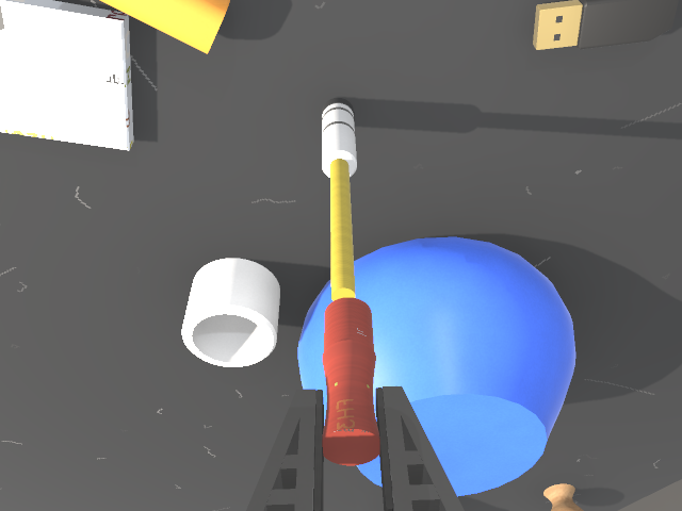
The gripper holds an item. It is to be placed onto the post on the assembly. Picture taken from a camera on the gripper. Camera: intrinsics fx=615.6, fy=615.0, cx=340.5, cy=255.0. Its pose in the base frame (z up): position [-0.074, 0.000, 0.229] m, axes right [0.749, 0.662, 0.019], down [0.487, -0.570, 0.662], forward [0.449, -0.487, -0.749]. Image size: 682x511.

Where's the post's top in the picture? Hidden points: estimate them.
(343, 296)

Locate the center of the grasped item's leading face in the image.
(348, 313)

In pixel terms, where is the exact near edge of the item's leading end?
(347, 296)

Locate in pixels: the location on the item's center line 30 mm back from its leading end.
(350, 432)

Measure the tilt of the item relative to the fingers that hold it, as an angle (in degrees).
4.0°

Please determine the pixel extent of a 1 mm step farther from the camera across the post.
3.2

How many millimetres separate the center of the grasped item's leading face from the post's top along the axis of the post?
7 mm

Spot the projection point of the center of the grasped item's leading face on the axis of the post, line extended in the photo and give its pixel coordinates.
(344, 318)

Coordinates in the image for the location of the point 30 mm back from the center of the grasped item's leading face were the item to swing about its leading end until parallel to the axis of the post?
(352, 438)

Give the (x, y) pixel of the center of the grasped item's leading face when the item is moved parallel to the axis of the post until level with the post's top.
(347, 291)

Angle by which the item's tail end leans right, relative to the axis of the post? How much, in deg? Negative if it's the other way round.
-0.6

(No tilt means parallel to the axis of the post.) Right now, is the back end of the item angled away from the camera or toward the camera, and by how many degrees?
Toward the camera, 3.3 degrees

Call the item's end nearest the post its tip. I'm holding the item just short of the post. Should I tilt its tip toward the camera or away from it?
Toward the camera.

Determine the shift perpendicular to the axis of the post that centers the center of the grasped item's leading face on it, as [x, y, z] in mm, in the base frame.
[0.4, -1.7, 0.0]

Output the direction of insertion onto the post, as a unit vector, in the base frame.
[0.00, 0.00, -1.00]

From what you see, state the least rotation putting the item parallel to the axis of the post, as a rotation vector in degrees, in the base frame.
[2, 3, 0]

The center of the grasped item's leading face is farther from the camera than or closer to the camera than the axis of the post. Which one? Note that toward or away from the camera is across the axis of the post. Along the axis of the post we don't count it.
closer

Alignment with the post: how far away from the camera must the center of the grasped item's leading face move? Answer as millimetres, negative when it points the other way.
+2

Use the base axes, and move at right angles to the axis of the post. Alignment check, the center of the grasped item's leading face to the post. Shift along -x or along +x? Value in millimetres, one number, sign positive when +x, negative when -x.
0
